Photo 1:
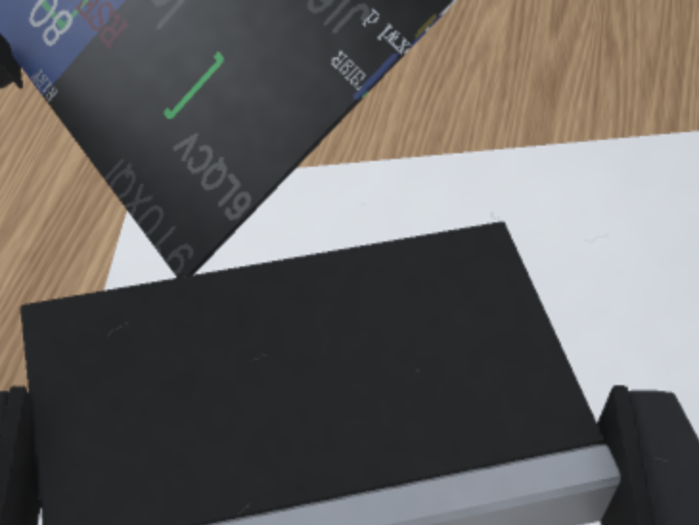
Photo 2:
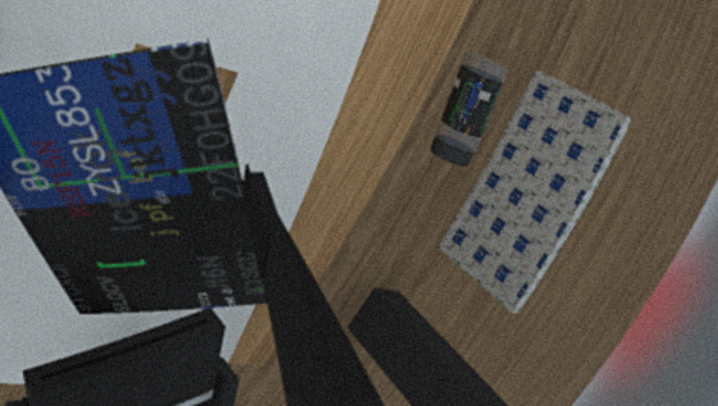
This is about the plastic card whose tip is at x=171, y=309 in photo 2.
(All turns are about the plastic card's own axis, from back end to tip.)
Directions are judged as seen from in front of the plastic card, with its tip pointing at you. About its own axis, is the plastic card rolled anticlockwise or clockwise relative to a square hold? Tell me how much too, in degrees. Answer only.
anticlockwise, 7°
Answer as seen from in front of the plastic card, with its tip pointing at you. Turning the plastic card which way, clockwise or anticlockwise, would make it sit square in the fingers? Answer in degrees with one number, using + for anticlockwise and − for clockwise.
-7
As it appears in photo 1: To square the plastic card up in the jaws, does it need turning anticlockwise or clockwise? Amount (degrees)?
clockwise, 7°
